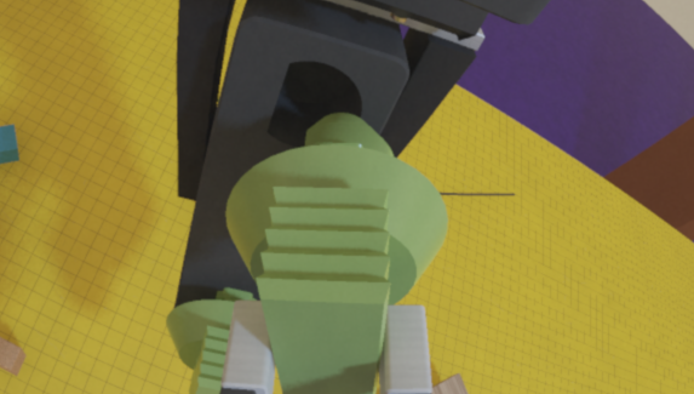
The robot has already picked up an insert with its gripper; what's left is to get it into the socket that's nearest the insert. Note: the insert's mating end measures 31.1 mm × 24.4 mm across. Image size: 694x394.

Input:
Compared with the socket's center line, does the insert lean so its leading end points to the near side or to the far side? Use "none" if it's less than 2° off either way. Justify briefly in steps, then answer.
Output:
If it were straight, the insert would be seen about 39° from end-on
It's seen about 39° from end-on
Its tail end leans 39 - 39 = 0°
So: none

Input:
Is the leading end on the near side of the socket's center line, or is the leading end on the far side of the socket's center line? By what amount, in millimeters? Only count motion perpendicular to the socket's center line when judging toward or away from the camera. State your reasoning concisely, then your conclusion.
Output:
Leading end at (342, 136), socket at (308, 107)
Gap along the axis ≈ 2.4 mm
Pushed straight in, it lands at (341, 131)
Its miss has a component of 23.1 px to the far side
Scale that way ≈ 2.63 px/mm
Offset = 23.1 / 2.63 = 8.8 mm
So: 8.8 mm to the far side

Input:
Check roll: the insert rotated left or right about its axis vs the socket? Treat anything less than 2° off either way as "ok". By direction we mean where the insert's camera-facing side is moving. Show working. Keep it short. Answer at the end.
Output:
Across its leading end, its midline runs from (319, 136) to (364, 136)
Matched to the socket, that would run from (320, 130) to (363, 142)
So it's rolled about 20° left
So: left

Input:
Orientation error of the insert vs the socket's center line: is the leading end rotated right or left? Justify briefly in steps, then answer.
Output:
Leading end at (342, 136)
50 mm back along its center line: (333, 270)
If it were straight, that would be at (342, 270)
The difference has a component of 8.6 px left
At about 4.2 px/mm, that's 8.6 / 4.2 = 2.0 mm
Its tail end leans asin(2.0 / 50) = 2° that way, so its leading end points right
So: right
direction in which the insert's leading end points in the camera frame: [0.10, -0.68, 0.73]
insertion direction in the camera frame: [0.06, -0.68, 0.73]
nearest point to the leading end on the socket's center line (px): (307, 112)
